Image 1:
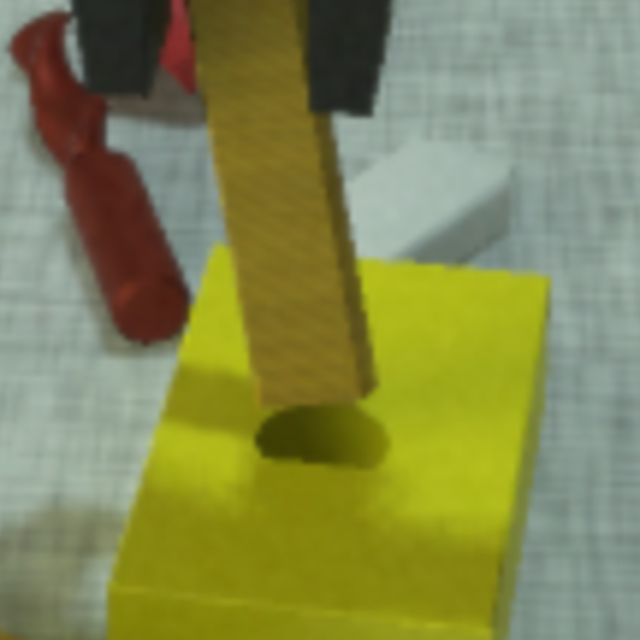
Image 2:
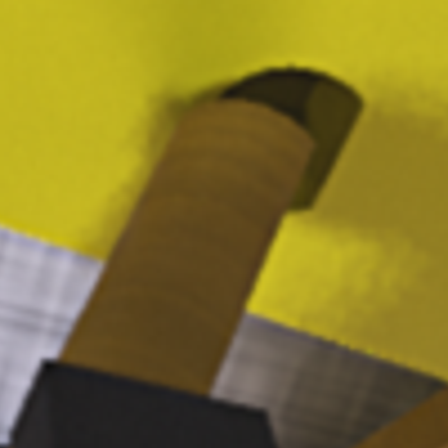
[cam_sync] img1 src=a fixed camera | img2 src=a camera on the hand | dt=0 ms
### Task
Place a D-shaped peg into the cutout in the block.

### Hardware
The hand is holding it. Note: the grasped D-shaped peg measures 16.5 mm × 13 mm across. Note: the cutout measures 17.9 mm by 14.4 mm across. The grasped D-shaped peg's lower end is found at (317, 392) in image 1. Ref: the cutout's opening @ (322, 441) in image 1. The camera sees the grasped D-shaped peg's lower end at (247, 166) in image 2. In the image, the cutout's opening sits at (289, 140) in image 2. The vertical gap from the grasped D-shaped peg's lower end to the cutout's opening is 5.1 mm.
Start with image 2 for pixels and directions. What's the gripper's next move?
Swing the D-shaped peg's back end 17 degrees to the right and 6 degrees nearer to the camera, pivoting on its leading end. Move the D-shaped peg 4 mm to the right. Then guide it straight in.

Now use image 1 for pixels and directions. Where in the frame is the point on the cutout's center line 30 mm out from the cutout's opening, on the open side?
(326, 252)

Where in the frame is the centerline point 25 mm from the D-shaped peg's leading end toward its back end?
(286, 216)

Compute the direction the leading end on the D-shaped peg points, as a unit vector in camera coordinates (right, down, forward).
[0.19, 0.96, 0.20]

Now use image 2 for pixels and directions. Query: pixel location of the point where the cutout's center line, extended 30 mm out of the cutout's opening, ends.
(297, 328)

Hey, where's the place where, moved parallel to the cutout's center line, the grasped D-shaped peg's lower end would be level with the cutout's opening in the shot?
(247, 138)

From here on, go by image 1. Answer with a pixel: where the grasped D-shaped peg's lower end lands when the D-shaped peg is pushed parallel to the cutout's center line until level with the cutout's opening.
(316, 422)
